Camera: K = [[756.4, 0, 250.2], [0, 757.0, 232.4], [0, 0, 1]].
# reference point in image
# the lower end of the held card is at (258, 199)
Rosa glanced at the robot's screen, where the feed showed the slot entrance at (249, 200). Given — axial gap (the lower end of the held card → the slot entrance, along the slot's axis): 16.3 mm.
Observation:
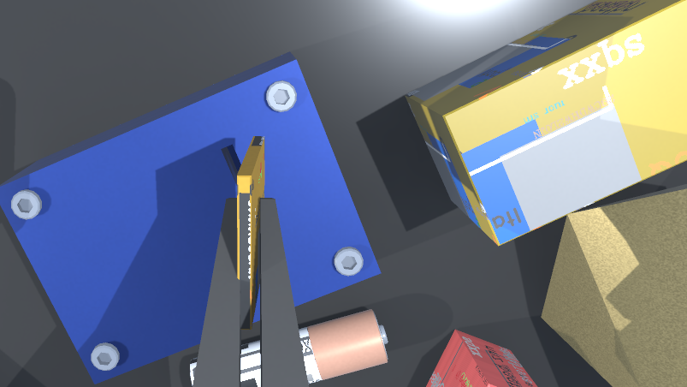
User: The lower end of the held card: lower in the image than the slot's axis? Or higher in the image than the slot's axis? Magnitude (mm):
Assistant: Higher, 4.0 mm
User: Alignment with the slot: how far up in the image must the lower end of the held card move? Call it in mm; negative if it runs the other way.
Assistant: -4.0
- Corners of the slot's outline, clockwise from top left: (220, 149), (232, 144), (277, 249), (266, 253)
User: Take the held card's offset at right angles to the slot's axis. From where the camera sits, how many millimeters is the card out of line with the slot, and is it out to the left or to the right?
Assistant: 1.9 mm, to the right
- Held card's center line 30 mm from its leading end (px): (245, 251)
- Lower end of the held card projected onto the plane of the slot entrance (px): (259, 181)
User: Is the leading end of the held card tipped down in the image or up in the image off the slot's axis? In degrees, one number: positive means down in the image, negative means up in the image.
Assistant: -1
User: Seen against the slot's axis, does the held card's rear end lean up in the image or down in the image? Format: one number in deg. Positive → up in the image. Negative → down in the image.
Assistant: -1
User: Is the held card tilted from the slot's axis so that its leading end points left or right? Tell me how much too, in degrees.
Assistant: Right, 4°
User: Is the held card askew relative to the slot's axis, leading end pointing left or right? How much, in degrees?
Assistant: Right, 4°
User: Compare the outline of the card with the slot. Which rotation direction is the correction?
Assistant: Counterclockwise
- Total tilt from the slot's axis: 4°
